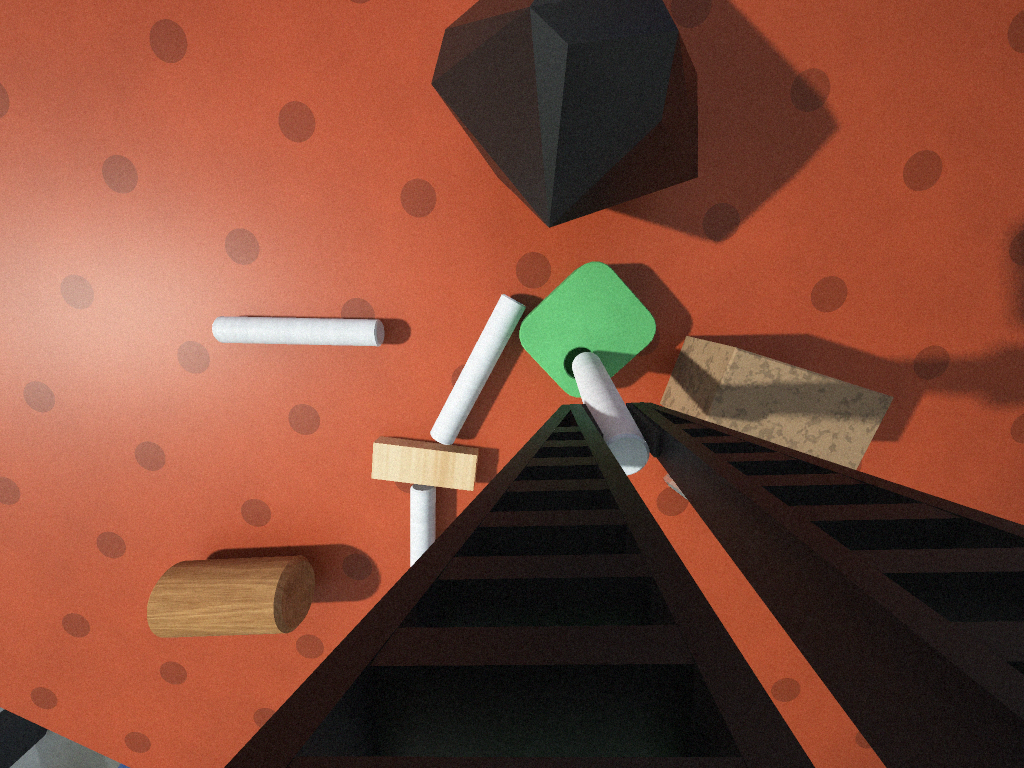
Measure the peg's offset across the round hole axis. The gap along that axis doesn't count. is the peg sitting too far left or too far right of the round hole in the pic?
too far right

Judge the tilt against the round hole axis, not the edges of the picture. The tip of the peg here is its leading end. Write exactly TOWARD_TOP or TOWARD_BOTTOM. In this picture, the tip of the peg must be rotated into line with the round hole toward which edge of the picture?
TOWARD_BOTTOM
